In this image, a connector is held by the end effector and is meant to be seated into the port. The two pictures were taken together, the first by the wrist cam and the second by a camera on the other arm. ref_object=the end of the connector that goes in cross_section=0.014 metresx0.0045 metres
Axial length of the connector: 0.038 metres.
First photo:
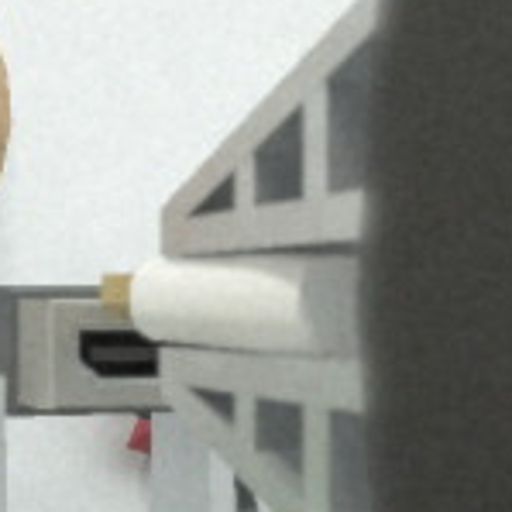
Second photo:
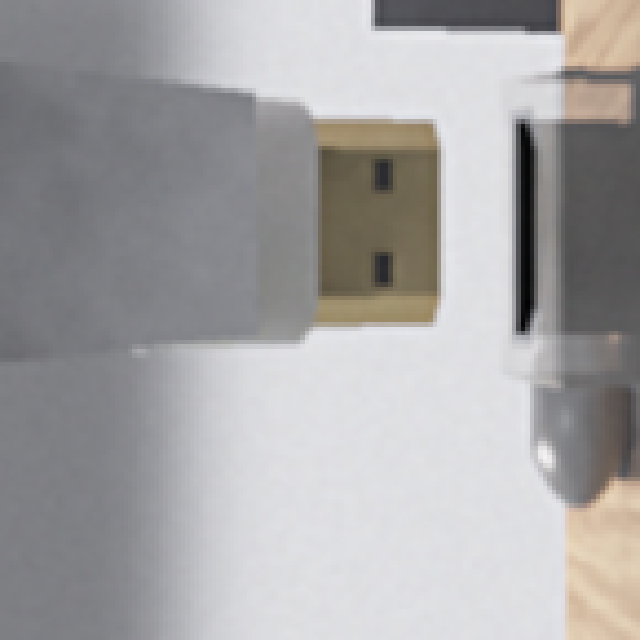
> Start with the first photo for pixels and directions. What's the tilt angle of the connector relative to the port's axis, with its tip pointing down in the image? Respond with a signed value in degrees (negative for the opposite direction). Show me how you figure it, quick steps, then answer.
Tip at [168, 297]
30 mm back along its center line: [330, 303]
If it were straight, that would be at [330, 295]
The difference has a component of 7.3 px down in the image
At about 13.07 px/mm, that's 7.3 / 13.07 = 0.6 mm
Its back end leans asin(0.6 / 30) = 1° that way, so its tip points up in the image
Answer: -1
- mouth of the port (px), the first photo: [145, 353]
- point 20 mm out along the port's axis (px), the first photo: [238, 361]
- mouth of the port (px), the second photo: [526, 227]
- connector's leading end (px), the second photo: [434, 222]
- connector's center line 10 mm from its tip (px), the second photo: [289, 222]
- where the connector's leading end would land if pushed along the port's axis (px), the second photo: [498, 222]
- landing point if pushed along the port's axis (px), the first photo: [149, 297]
